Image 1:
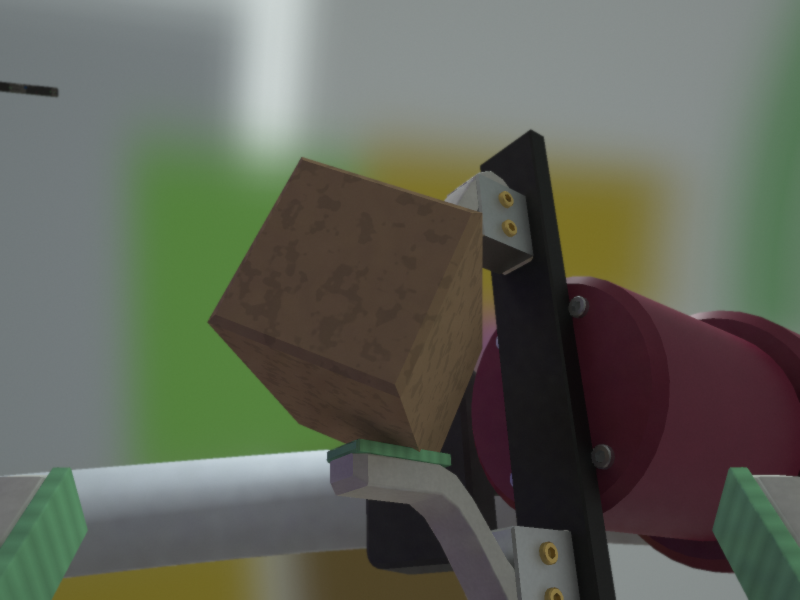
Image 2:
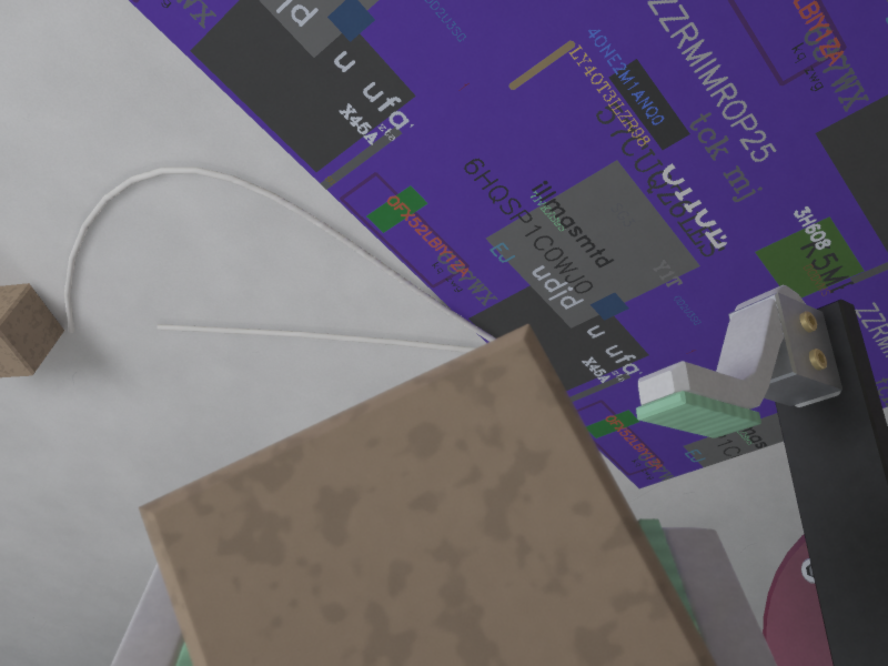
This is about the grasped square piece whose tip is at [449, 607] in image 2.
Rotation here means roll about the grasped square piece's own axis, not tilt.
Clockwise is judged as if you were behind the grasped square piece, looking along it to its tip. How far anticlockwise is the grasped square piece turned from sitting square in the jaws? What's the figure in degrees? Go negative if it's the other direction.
26
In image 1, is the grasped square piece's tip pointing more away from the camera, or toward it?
toward
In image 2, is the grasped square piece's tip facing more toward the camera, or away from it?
away
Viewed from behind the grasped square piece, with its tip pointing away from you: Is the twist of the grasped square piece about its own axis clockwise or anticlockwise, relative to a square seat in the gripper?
anticlockwise
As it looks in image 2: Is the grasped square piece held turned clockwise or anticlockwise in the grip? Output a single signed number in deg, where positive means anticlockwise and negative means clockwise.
26
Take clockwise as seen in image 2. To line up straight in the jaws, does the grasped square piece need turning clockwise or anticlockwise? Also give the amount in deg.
clockwise, 26°
